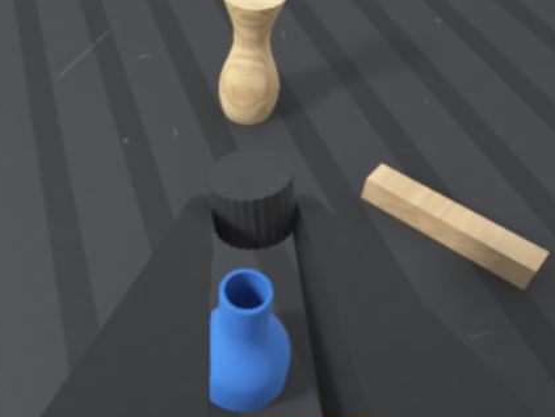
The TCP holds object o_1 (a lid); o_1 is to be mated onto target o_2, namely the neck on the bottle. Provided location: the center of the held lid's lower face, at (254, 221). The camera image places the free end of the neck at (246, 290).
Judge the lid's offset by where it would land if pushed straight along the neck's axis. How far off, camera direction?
3.5 mm too far from the camera.

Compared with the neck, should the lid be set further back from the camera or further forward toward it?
Further forward

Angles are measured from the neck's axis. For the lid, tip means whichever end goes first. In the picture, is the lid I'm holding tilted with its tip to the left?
No

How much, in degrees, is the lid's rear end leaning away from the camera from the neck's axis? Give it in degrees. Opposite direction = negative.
+10

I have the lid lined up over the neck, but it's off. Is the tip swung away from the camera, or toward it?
Toward the camera.

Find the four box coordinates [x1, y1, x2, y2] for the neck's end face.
[219, 268, 273, 314]

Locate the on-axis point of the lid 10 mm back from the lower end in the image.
(251, 195)

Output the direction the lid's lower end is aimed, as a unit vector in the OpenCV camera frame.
[0.17, 0.78, 0.60]

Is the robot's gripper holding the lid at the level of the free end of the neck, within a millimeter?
no

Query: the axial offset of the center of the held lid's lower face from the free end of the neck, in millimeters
32.0

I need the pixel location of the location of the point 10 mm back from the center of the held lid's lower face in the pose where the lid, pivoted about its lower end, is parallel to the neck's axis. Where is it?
(256, 199)

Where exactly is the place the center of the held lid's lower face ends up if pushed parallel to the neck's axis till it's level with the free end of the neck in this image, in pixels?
(249, 281)
